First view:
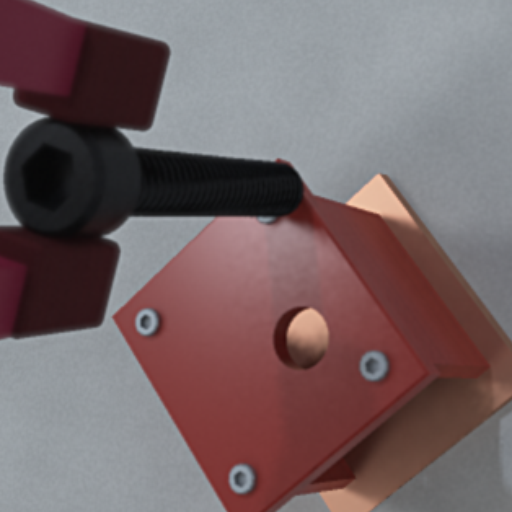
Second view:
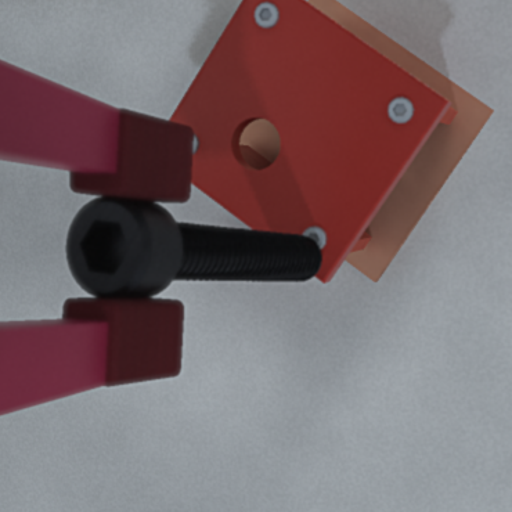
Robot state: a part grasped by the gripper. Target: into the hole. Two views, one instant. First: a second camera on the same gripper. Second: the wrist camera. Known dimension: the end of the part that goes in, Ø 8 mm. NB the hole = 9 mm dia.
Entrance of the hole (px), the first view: (300, 338)
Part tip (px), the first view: (280, 189)
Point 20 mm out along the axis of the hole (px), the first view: (223, 332)
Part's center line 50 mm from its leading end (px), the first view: (78, 178)
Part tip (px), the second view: (302, 258)
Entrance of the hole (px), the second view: (255, 143)
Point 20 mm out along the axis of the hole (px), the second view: (208, 139)
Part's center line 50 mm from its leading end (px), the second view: (129, 248)
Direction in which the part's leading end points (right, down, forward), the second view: [0.38, 0.01, 0.92]
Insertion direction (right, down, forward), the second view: [0.27, -0.09, 0.96]
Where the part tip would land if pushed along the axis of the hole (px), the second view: (305, 257)
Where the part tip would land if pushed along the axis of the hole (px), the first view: (286, 191)
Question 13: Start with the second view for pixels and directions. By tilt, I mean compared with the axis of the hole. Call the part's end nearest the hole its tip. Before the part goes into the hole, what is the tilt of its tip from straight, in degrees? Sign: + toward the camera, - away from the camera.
+7°
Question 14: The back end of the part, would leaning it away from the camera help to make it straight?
No
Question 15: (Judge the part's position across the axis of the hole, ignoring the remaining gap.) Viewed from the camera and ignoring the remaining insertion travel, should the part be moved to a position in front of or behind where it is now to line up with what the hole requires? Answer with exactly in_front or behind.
behind
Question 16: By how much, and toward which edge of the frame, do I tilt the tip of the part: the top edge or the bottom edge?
6° toward the top edge
